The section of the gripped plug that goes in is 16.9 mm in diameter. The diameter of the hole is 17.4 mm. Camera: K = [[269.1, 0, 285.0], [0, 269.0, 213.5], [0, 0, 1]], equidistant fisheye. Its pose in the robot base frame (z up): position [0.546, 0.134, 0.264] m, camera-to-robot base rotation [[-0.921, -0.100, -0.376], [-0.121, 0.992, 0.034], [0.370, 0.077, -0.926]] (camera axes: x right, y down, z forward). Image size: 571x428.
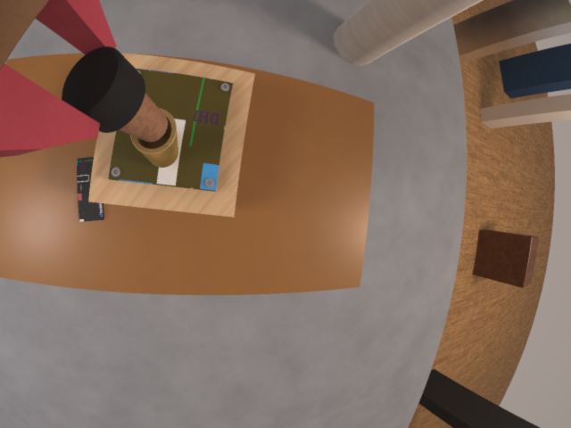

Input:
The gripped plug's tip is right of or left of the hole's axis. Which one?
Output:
Right

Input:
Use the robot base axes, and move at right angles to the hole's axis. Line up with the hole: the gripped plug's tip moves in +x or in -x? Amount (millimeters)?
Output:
+x, 0.8 mm

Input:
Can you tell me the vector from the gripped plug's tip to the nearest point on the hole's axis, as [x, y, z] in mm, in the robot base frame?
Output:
[0.8, 0.1, 0.0]

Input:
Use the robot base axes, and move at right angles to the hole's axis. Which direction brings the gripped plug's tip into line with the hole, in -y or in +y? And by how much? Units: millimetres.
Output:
+y, 0.1 mm

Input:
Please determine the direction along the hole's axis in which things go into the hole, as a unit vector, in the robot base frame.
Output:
[0.00, 0.00, -1.00]

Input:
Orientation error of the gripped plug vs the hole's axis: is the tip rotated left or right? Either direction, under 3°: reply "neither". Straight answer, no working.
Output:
Right

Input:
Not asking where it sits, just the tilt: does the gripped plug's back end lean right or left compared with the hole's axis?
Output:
Left

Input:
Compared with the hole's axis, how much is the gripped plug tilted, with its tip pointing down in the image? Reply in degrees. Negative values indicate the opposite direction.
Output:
5.6

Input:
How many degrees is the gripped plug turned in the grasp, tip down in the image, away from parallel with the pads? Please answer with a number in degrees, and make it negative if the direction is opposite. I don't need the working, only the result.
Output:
0.0

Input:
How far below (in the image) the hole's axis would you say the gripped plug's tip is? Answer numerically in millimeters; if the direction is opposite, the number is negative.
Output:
0.0

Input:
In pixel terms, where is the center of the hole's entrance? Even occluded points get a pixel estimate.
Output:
(153, 130)

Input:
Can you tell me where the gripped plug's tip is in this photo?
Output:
(153, 126)

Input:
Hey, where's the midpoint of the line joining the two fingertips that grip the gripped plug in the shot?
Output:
(97, 91)

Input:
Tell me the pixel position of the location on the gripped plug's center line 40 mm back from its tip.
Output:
(100, 88)

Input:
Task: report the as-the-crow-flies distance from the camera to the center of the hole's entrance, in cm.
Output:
12.9 cm

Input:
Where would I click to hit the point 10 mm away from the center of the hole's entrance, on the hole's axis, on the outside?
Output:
(150, 124)

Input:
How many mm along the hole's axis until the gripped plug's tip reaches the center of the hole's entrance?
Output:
Unclear from nearly end-on: probably 4 to 18 mm. A side view would help.

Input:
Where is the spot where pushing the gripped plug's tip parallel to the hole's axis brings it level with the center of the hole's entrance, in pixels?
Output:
(154, 130)

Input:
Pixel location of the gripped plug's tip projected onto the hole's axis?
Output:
(151, 126)
